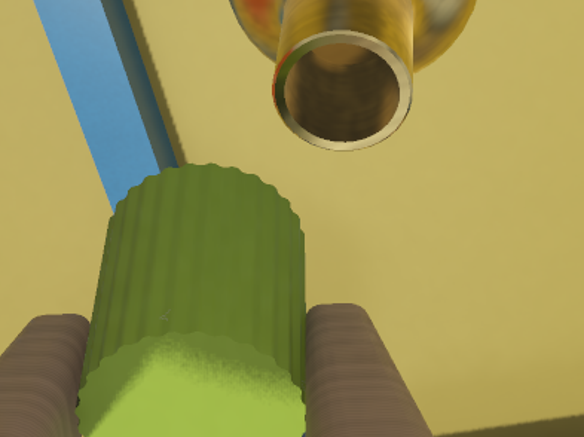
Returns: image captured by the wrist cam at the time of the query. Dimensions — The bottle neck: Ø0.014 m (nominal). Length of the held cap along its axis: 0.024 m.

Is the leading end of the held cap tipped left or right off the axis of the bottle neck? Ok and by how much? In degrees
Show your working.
Leading end at (205, 244)
20 mm back along its center line: (194, 386)
If it were straight, that would be at (177, 385)
The difference has a component of 16.8 px right
At about 11.57 px/mm, that's 16.8 / 11.57 = 1.5 mm
Its rear end leans asin(1.5 / 20) = 4° that way, so its leading end points left
Answer: Left, 4°

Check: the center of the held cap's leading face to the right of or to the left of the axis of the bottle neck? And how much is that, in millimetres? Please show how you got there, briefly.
Leading end at (205, 244), bottle neck at (342, 93)
Gap along the axis ≈ 10.3 mm
Pushed straight on, it lands at (217, 184)
Its miss has a component of 109.8 px left
Scale that way ≈ 9.84 px/mm
Offset = 109.8 / 9.84 = 11.2 mm
Answer: Left, 11.2 mm

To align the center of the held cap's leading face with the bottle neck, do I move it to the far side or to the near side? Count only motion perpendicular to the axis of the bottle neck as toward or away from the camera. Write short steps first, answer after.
Leading end at (205, 244), bottle neck at (342, 93)
Gap along the axis ≈ 10.3 mm
Pushed straight on, it lands at (217, 184)
Its miss has a component of 107.8 px to the far side
Scale that way ≈ 8.21 px/mm
Offset = 107.8 / 8.21 = 13.1 mm
Answer: Near side

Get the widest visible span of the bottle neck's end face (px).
141 px

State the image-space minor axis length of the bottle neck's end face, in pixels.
120 px

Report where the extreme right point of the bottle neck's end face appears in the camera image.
(411, 104)

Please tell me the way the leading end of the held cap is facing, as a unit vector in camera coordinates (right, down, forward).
[0.00, -0.57, 0.82]

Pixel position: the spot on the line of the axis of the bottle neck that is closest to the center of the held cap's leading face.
(337, 151)
